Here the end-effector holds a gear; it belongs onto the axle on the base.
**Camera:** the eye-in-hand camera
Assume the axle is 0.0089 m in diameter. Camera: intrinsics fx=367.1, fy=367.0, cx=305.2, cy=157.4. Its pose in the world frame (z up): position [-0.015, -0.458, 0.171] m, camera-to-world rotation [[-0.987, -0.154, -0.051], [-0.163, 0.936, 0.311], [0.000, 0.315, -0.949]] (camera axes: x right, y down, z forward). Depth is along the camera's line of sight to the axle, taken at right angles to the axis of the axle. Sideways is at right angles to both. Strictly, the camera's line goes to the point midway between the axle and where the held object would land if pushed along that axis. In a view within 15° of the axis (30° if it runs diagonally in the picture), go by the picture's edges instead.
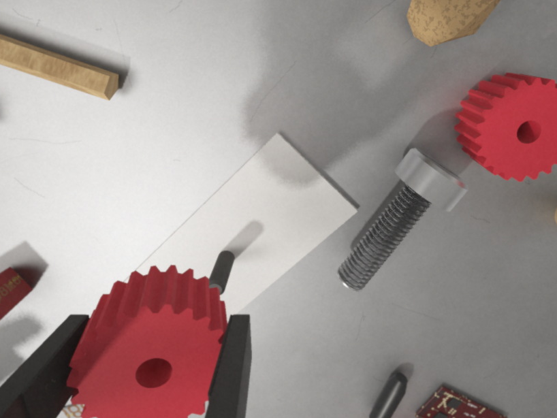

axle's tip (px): (214, 289)
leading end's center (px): (161, 322)
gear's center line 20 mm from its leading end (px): (155, 365)
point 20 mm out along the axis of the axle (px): (203, 321)
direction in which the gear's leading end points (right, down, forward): [-0.27, -0.22, 0.94]
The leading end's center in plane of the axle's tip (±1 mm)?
no
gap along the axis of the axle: 38.2 mm
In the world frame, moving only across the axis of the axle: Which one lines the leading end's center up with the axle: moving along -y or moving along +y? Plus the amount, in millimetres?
+y, 14.6 mm
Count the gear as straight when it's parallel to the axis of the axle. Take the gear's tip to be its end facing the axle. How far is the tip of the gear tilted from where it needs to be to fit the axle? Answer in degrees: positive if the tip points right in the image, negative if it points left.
-12°
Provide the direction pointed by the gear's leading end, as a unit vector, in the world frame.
[0.26, 0.13, -0.96]
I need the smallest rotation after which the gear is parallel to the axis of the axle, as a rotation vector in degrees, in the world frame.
[-8, 15, 0]
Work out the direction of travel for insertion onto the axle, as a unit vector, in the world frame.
[0.00, 0.00, -1.00]
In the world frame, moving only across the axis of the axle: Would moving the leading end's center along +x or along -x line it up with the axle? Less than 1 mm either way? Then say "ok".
-x
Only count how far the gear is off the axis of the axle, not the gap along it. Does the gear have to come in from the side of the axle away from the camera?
No
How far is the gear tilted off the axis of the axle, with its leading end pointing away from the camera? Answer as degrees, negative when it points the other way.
11
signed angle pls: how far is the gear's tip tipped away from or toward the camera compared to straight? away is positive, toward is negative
+11°
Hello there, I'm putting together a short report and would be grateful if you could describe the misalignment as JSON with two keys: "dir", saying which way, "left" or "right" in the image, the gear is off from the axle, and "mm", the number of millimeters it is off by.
{"dir": "left", "mm": 14.2}
